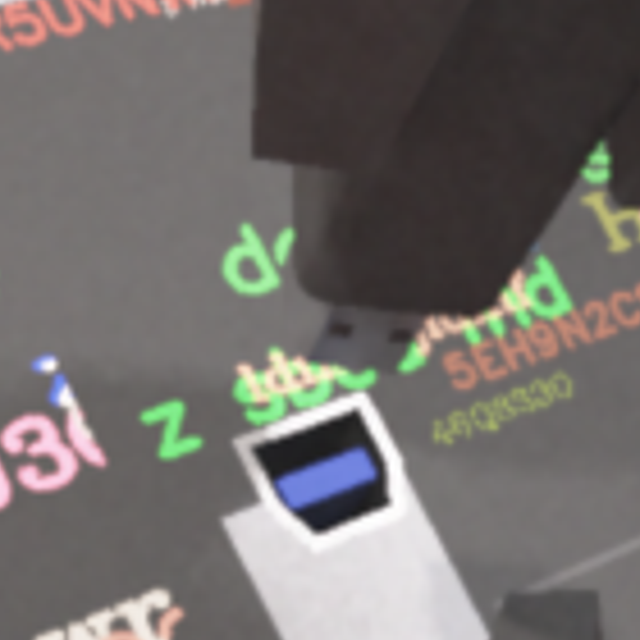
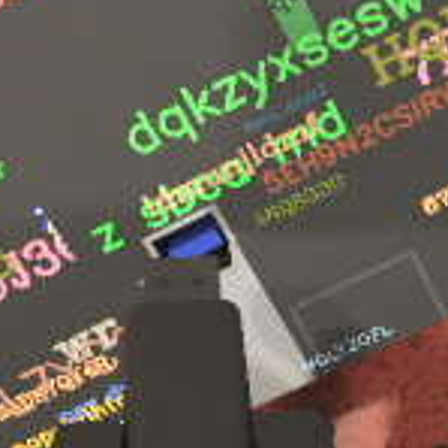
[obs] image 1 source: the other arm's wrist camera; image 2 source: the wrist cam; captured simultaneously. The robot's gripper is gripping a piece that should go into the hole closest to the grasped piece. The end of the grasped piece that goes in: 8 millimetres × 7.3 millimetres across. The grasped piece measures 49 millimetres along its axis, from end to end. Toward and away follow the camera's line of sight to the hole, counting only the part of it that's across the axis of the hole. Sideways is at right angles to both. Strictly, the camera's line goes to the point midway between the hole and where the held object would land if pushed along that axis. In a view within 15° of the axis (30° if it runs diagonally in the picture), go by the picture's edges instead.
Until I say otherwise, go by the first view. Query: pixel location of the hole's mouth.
(329, 474)
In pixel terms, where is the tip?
(349, 317)
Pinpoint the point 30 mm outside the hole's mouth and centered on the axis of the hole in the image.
(441, 281)
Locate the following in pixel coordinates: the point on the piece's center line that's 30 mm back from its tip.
(482, 56)
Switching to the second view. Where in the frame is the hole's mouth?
(196, 251)
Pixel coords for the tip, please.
(181, 285)
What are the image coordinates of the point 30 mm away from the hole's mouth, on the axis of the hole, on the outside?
(205, 393)
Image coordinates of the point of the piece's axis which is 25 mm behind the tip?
(188, 419)
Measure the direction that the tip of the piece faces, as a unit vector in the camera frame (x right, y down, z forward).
[-0.06, -0.55, 0.83]
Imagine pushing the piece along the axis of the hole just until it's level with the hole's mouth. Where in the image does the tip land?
(178, 219)
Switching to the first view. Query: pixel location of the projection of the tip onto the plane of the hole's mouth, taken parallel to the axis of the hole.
(301, 413)
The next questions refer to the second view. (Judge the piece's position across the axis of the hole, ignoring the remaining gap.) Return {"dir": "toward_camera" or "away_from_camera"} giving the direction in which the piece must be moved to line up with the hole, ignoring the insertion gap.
{"dir": "away_from_camera"}
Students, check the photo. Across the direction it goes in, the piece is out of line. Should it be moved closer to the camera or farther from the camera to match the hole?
Farther
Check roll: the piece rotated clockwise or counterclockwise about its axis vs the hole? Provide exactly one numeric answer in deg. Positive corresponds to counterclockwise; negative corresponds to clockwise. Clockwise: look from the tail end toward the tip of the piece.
-26
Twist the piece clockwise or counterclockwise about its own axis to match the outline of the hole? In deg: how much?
Counterclockwise, 26°
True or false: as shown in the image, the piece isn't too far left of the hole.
False
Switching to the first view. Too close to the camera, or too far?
Too far.
